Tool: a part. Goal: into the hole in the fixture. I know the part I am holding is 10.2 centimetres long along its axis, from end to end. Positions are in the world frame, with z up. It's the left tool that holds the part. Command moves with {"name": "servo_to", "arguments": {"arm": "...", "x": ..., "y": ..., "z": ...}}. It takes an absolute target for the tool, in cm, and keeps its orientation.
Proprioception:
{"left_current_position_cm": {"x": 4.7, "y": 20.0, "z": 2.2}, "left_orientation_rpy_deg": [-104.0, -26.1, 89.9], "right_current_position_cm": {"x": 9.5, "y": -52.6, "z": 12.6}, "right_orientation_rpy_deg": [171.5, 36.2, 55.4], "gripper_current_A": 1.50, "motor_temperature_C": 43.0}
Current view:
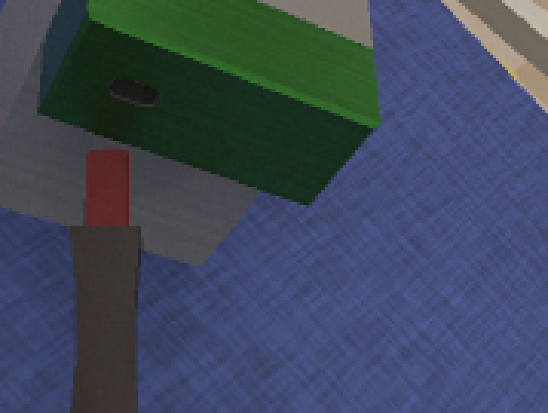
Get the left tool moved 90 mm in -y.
{"name": "servo_to", "arguments": {"arm": "left", "x": 4.7, "y": 11.0, "z": 2.2}}
